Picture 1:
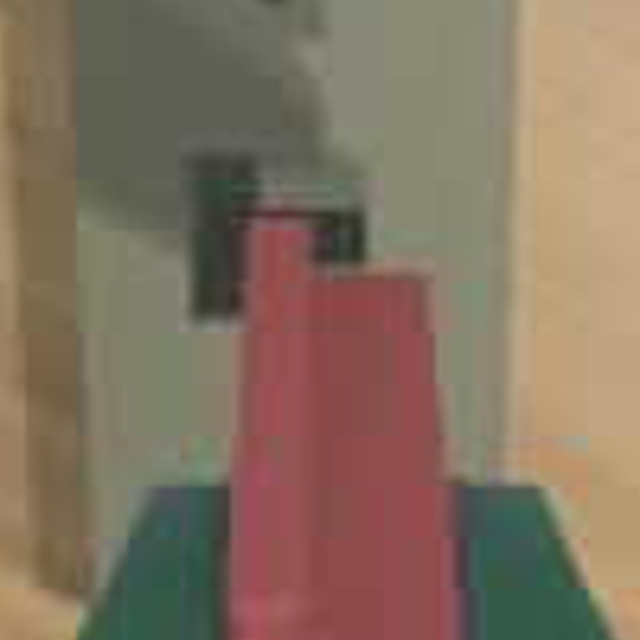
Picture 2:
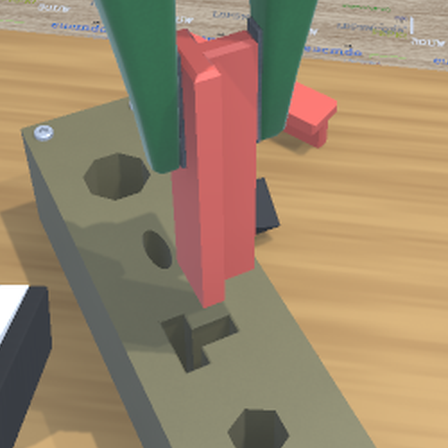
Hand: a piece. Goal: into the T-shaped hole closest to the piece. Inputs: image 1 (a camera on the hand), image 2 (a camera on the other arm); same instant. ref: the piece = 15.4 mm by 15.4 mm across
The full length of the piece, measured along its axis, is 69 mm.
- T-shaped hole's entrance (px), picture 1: (277,240)
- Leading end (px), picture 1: (338,294)
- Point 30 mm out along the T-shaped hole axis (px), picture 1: (273,373)
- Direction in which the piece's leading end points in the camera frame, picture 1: [-0.01, -0.47, 0.88]
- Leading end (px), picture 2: (220,275)
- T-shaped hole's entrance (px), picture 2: (203,334)
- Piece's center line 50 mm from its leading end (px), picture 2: (217,118)
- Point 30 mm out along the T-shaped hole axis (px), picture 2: (200,255)
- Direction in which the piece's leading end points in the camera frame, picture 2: [-0.02, 0.71, 0.70]
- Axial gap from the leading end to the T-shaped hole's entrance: 17.6 mm
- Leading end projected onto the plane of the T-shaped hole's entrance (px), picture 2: (221,320)
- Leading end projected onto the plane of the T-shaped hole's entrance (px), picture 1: (336,220)
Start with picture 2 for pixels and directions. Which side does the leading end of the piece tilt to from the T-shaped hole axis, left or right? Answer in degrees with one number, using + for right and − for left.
0.0
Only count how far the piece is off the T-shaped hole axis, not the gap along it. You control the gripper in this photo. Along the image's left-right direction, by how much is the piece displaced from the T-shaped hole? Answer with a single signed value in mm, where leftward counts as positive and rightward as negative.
-4.4 mm
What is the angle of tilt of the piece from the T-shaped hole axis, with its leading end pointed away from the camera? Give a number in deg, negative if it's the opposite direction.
0.0
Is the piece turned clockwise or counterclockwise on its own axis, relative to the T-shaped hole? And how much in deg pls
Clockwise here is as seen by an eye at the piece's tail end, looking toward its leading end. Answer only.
0.0°
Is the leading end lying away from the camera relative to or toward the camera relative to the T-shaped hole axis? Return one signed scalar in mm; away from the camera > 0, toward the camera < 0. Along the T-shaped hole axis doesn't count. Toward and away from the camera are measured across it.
4.0
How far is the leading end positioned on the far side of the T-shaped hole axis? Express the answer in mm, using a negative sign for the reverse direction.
4.0
